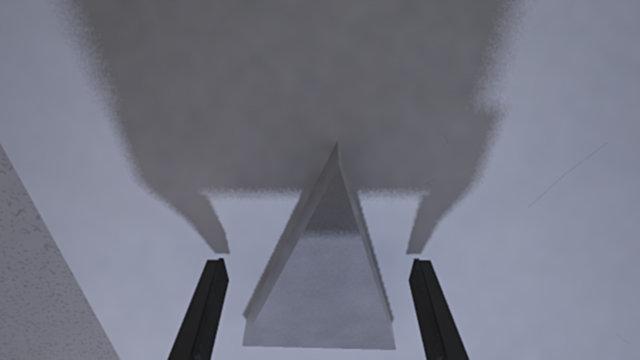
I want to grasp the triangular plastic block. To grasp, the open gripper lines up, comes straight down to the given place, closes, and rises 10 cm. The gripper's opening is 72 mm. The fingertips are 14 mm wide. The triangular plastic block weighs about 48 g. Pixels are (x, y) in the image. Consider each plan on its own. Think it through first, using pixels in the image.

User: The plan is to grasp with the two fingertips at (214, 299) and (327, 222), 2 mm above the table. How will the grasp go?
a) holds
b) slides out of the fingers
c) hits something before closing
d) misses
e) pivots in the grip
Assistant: Way in: a finger hits the triangular plastic block at (317, 232).
Answer: c

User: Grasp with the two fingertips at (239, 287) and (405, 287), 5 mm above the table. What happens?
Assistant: Way in: clear.
The fingers overlap it by 8 mm from their tips.
Width at the pads: 53 mm
Once gripped, the pads press on it about 20° from head-on.
Weight: about 48 g
Center of mass: (323, 291), 1 mm horizontally from the middle of where it's gripped
The pads can hold that.
Answer: It's held firmly, and lifts cleanly.

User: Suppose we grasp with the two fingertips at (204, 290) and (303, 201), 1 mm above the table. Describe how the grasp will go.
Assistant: Way in: a finger hits the triangular plastic block at (305, 226).
Answer: A finger hits the triangular plastic block on the way in.
